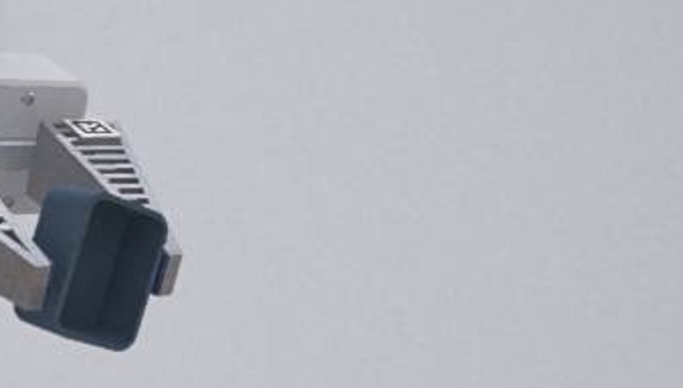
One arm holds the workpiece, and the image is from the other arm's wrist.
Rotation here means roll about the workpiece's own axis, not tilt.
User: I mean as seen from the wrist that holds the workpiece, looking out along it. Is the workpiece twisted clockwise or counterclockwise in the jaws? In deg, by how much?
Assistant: Counterclockwise, 19°

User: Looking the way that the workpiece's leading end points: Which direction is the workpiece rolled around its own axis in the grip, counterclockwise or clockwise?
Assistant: Counterclockwise

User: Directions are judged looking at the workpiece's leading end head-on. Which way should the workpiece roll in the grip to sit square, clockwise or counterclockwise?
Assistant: Counterclockwise

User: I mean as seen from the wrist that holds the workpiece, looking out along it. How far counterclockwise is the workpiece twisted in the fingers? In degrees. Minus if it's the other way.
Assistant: 19
